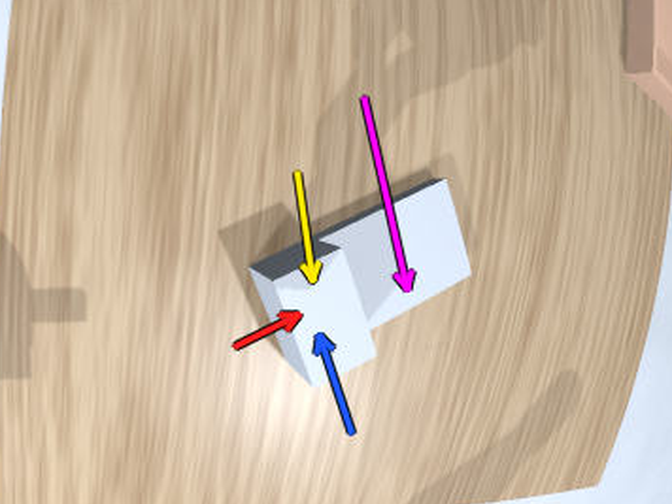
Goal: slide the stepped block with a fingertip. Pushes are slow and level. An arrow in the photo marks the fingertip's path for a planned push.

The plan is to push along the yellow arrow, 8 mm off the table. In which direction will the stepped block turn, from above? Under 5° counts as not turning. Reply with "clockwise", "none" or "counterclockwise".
counterclockwise
